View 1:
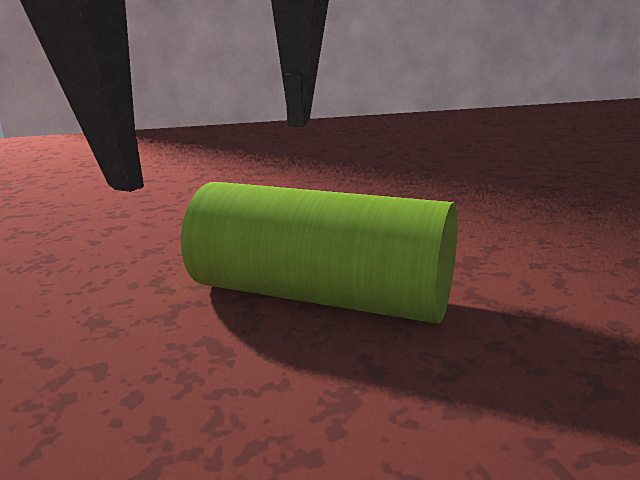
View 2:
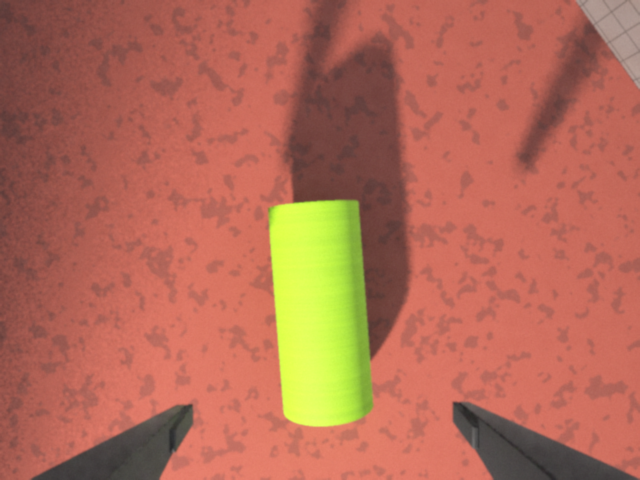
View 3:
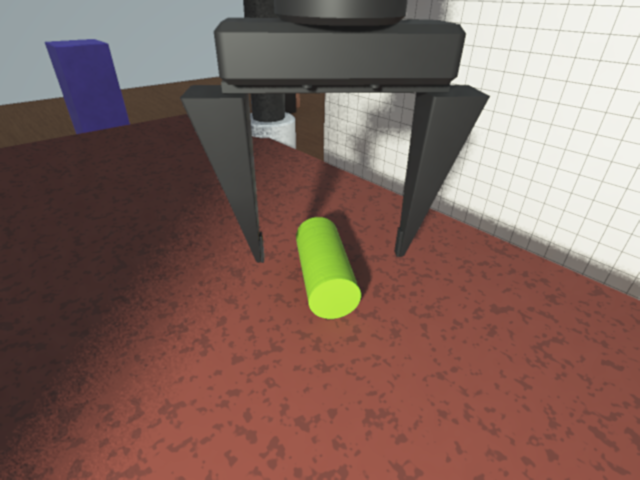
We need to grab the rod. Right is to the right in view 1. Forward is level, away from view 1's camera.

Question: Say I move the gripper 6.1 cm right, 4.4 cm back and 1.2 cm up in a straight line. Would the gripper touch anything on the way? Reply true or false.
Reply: false
